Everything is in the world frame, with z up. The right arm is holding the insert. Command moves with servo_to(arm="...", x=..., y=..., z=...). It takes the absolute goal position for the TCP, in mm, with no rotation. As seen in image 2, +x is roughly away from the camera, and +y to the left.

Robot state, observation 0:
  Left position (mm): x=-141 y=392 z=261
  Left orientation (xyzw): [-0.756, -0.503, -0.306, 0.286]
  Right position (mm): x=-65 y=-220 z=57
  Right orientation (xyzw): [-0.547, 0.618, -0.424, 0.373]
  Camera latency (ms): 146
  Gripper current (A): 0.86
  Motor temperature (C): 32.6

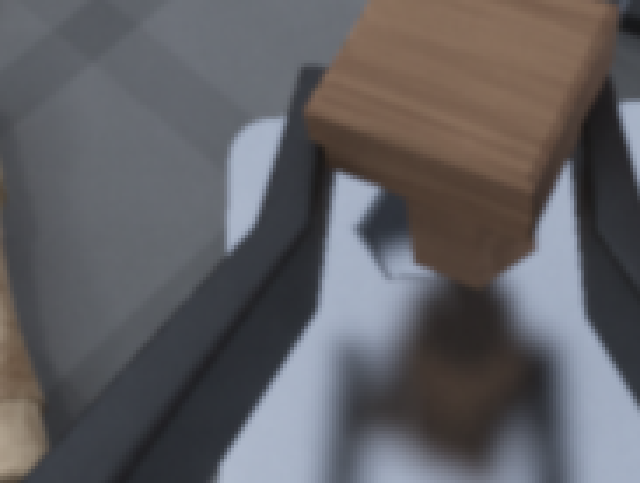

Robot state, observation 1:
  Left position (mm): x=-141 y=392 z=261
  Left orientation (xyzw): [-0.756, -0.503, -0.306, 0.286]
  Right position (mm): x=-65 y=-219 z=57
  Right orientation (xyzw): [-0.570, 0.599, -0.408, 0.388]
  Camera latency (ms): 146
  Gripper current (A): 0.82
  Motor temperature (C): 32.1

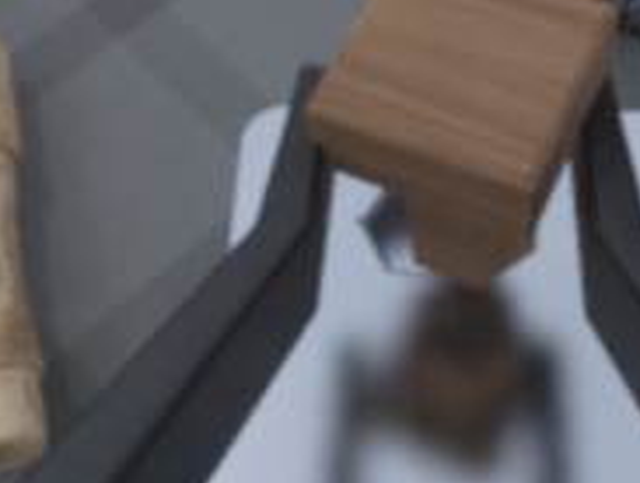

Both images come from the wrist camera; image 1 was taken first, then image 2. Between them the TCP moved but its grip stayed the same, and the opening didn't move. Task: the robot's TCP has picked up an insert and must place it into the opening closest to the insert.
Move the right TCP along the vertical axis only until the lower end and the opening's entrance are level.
servo_to(arm="right", x=-65, y=-219, z=42)

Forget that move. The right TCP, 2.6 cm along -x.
servo_to(arm="right", x=-91, y=-219, z=57)
